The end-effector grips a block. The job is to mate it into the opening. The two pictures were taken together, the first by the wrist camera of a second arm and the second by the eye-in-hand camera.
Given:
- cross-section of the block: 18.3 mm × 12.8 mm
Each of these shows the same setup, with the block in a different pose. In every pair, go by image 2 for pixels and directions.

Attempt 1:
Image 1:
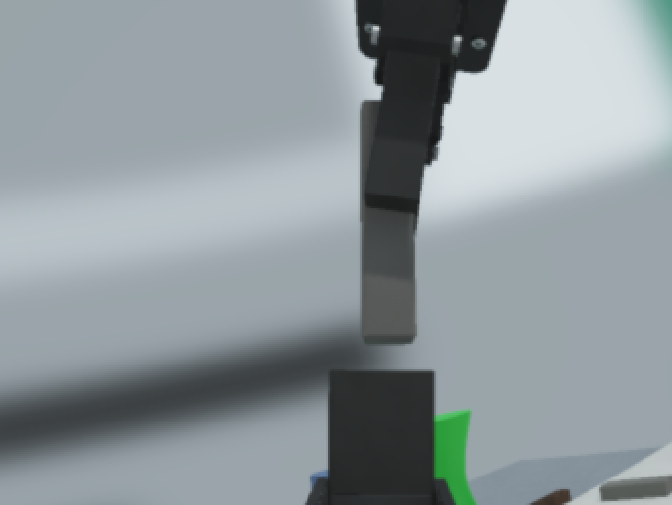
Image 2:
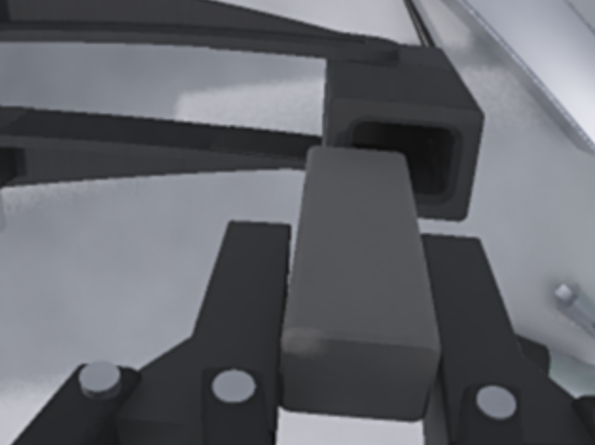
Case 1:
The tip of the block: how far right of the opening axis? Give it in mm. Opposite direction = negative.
-9.7
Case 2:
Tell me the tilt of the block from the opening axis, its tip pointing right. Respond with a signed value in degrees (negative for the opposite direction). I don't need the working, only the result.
1
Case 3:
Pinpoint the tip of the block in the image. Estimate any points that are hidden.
(354, 179)
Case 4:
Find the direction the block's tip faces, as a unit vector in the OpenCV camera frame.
[0.12, -0.56, 0.82]

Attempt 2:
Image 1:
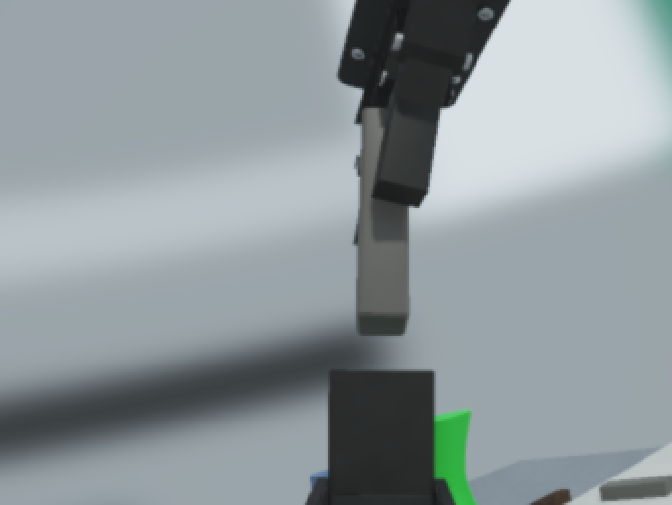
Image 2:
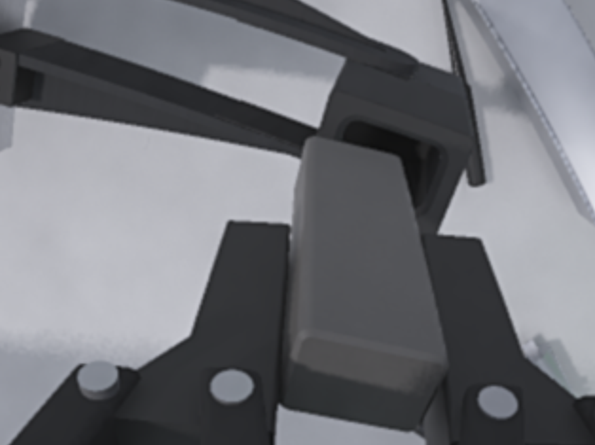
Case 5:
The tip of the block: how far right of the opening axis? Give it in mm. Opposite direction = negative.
-7.0
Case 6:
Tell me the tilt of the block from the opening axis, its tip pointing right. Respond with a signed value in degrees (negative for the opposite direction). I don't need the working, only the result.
-8
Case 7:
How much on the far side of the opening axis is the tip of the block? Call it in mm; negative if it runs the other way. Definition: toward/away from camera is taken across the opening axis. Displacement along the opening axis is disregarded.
-1.2
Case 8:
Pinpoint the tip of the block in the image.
(347, 174)
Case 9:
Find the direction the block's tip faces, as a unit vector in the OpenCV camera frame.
[0.09, -0.58, 0.81]
